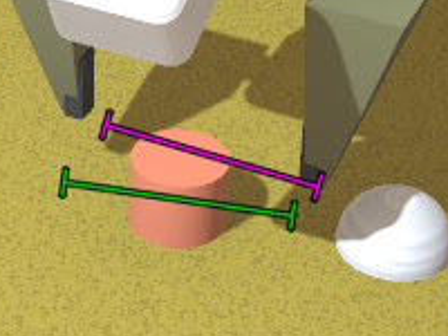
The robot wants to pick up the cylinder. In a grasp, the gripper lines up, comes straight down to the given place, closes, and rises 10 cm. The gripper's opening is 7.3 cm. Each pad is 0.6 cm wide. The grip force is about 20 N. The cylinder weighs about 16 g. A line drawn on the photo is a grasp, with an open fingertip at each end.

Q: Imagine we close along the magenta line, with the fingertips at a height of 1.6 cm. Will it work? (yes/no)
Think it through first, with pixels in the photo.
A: Open fingertips: (106, 124) and (318, 186)
Way in: clear.
The fingers overlap it by 0.7 cm from their tips.
They only catch its edge, so the first finger pushes it aside.
Answer: no
